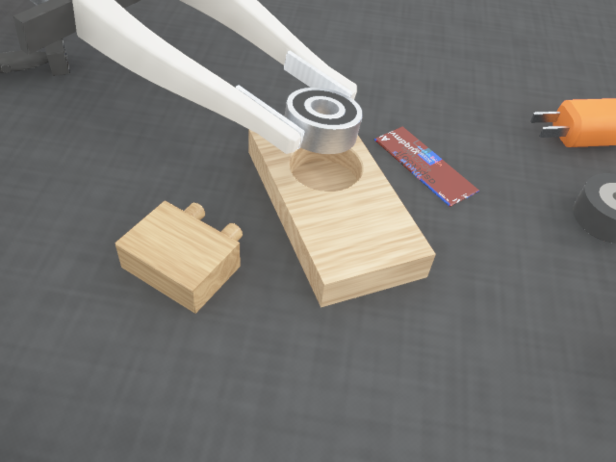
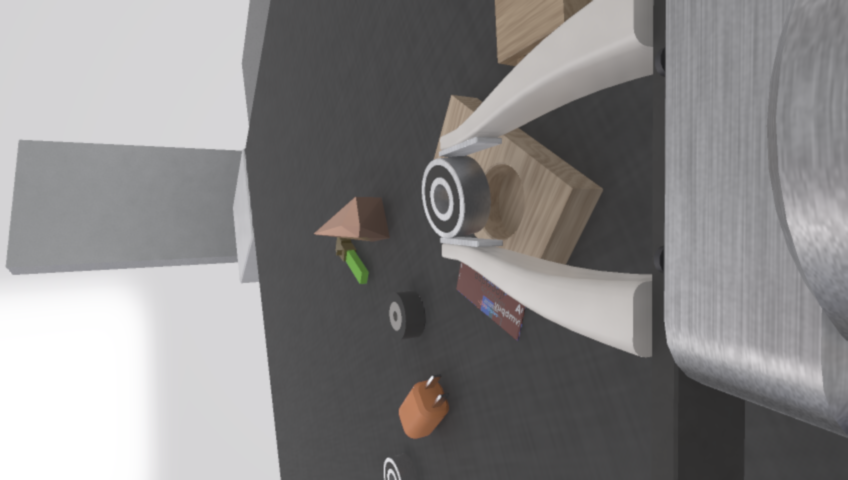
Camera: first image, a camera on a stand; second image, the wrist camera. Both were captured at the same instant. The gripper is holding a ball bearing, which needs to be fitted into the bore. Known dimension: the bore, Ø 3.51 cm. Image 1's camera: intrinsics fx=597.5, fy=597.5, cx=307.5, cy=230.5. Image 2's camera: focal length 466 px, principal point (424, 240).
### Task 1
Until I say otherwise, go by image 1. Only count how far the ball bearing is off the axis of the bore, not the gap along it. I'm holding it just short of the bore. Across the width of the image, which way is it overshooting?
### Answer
To the left.
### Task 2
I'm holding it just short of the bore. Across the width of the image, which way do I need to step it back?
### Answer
To the right.
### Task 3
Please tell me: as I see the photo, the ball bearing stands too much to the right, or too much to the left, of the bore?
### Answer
Too much to the left
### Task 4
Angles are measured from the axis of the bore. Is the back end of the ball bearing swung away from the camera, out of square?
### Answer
Yes
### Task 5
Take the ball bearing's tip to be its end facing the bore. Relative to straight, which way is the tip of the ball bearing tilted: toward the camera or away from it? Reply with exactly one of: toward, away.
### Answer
toward
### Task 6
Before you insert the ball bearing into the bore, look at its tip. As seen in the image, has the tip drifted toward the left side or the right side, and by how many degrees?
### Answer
The left side, 4 degrees
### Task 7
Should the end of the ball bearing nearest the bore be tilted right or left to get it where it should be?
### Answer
right
